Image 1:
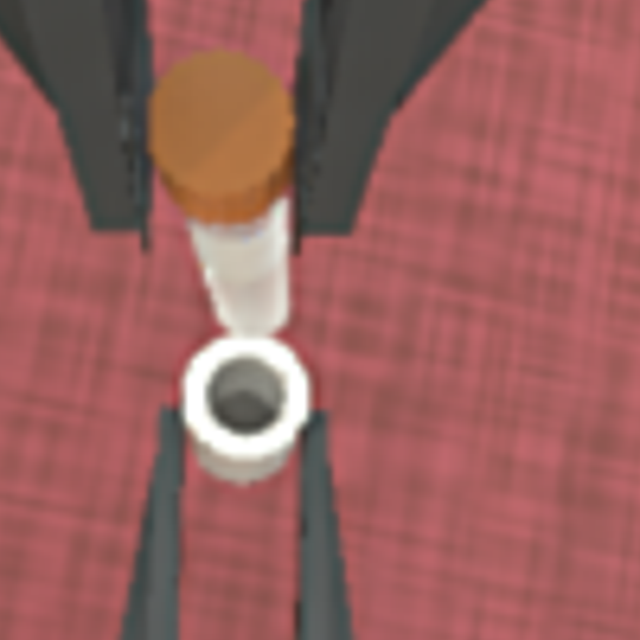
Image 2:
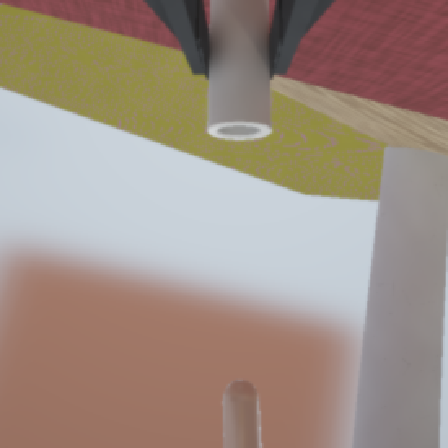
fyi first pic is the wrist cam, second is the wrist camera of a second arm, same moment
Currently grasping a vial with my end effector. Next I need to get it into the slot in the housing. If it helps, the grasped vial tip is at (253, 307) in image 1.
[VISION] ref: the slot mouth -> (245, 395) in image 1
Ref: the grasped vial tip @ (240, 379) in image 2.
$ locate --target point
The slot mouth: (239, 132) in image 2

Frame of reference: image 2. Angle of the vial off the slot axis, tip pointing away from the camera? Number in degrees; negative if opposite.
2
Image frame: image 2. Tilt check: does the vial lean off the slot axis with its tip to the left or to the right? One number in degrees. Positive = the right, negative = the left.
-2
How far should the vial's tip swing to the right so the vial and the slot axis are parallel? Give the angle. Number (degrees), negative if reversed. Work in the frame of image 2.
2
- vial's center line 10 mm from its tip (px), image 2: (241, 429)
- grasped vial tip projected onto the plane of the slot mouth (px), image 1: (245, 375)
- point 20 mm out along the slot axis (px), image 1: (248, 377)
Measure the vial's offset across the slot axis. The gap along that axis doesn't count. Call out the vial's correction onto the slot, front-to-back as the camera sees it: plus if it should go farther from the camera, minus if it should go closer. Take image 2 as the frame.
-3 mm
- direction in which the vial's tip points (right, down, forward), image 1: [0.02, 0.16, 0.99]
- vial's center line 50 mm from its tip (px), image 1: (240, 236)
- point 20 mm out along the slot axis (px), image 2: (239, 204)
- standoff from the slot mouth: 61 mm
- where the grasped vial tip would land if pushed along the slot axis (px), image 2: (239, 134)
